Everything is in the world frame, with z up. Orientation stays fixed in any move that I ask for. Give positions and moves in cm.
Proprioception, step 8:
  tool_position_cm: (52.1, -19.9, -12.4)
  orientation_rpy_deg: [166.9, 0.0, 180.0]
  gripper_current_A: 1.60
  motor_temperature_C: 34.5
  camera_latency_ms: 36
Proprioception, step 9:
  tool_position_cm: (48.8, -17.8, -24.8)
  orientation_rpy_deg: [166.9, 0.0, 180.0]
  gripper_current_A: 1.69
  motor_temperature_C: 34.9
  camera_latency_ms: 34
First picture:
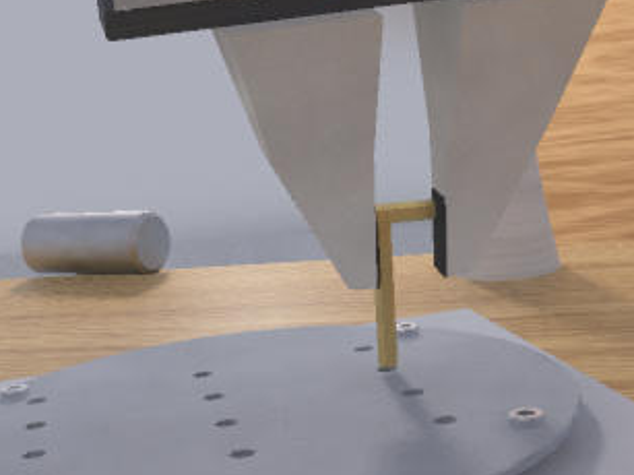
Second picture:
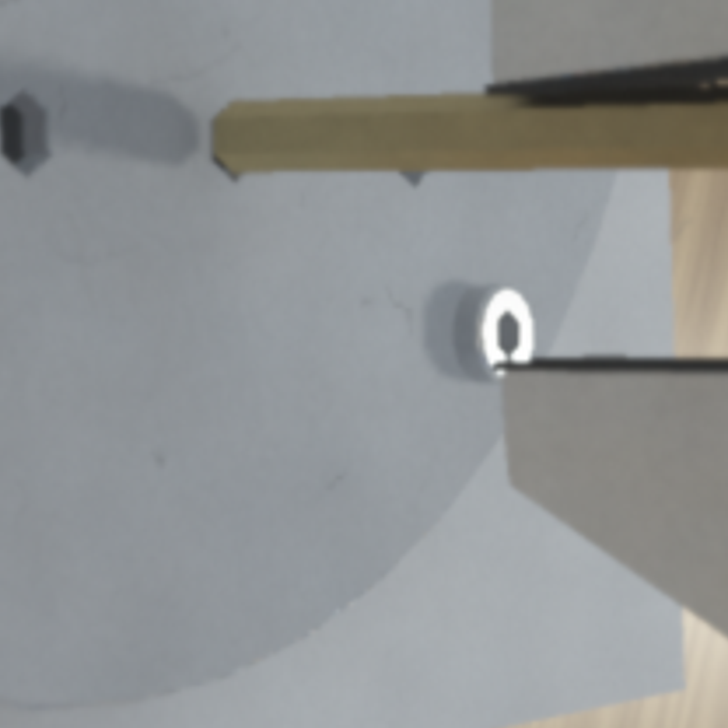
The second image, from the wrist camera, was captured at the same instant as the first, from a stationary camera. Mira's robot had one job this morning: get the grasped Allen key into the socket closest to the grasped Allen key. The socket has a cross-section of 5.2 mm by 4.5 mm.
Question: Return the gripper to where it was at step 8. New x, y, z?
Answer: (52.1, -19.9, -12.4)
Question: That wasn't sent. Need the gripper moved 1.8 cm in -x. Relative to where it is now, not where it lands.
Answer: (-1.8, 0.0, 0.0)
